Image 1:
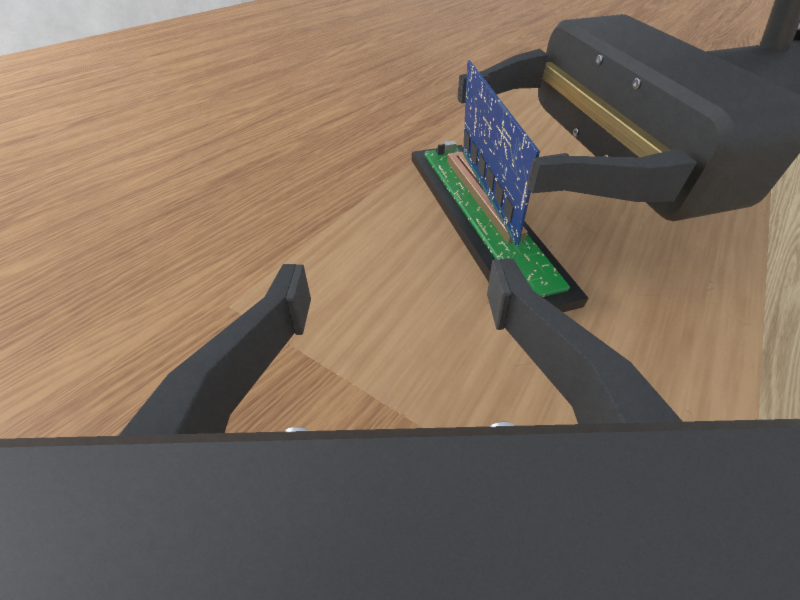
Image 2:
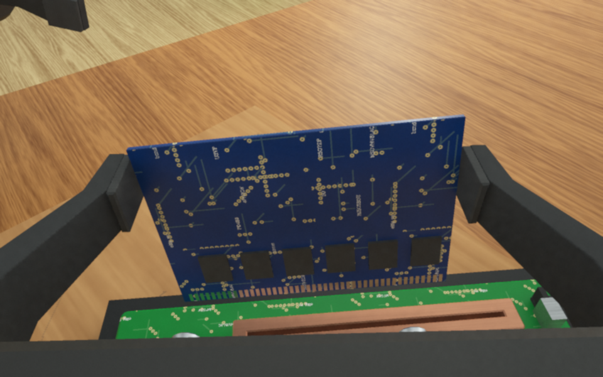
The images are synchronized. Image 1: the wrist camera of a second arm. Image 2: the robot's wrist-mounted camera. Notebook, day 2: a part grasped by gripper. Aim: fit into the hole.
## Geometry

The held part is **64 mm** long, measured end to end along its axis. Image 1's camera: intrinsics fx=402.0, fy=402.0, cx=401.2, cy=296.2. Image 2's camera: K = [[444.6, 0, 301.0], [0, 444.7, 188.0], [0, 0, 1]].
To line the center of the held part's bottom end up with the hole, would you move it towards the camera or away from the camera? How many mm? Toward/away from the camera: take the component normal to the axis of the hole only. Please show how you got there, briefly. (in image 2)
Image 2: bottom at (313, 290), hole at (377, 323)
Image 1: bottom at (487, 195), hole at (483, 188)
Let g be the gap along the axis, d the offset away from image 2's camera, and s the offset to the right in image 2
s ≈ -23.9 mm
In image 2 it looks 5.7 mm out along the axis: 0.52 g + 0.85 d + 0.12 s = 5.7
In image 1 it looks -4.2 mm out along the axis: 0.85 g - 0.16 d + 0.51 s = -4.2
Solving: g = 10.1 mm, d = 3.9 mm
Answer: Towards, 3.9 mm

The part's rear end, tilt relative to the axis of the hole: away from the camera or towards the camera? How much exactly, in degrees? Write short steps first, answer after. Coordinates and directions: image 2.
Bottom at (313, 290)
50 mm back along its center line: (297, 174)
If it were straight, that would be at (313, 187)
The difference has a component of 13.4 px away from the camera
At about 2.38 px/mm, that's 13.4 / 2.38 = 5.6 mm
Its rear end leans asin(5.6 / 50) = 6° that way, so its bottom points towards the camera
Answer: Away, 6 degrees

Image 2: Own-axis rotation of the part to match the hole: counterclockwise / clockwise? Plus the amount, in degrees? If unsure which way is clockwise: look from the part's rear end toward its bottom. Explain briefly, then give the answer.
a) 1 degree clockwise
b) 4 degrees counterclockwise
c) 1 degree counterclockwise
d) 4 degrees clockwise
Across its bottom, its midline runs from (191, 300) to (438, 280)
Matched to the hole, that would run from (190, 306) to (436, 274)
So it's rolled about 4° clockwise
Answer: b

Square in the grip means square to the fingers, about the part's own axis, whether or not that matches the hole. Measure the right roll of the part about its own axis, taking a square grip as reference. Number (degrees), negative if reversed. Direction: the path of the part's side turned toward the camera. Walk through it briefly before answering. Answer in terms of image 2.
Across its bottom, its midline runs from (191, 300) to (438, 280)
Square in the fingers, that would run from (191, 300) to (438, 280)
So it's rolled about 0°
Answer: 0

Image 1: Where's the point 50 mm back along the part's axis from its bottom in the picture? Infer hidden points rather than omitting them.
(496, 124)

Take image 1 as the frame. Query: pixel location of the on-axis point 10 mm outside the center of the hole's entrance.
(486, 175)

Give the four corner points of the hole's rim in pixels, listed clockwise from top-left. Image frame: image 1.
(457, 157), (459, 156), (515, 226), (512, 226)

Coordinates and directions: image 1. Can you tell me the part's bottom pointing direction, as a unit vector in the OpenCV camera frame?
[0.08, 0.57, 0.81]

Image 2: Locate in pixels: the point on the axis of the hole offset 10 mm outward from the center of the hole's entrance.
(380, 308)

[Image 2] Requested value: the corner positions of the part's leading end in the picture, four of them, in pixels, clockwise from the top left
(192, 298), (437, 278), (439, 282), (191, 301)

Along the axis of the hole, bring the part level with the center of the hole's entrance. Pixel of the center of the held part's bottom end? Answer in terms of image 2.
(313, 305)

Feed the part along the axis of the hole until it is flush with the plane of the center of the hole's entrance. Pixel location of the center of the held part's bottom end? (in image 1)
(485, 208)

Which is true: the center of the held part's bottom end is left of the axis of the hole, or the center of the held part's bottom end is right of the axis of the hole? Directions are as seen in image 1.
Right

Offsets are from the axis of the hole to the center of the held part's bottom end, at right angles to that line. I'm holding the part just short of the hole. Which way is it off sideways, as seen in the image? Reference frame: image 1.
Right.
